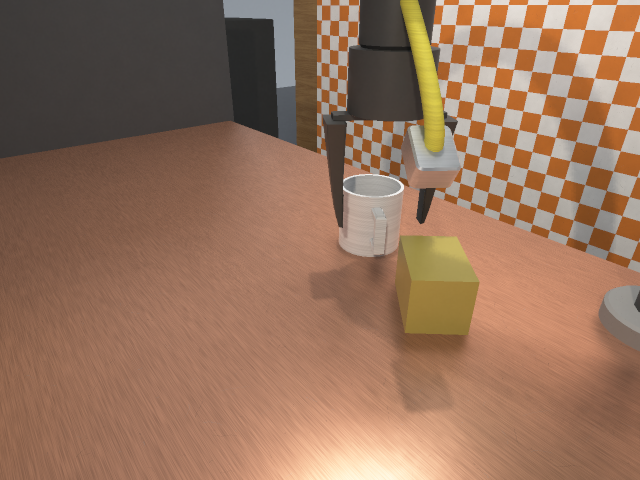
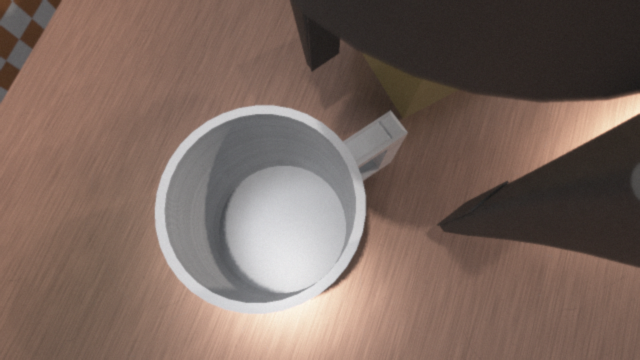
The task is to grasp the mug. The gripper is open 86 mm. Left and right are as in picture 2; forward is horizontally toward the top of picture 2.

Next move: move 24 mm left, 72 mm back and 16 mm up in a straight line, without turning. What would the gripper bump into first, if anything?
The mug
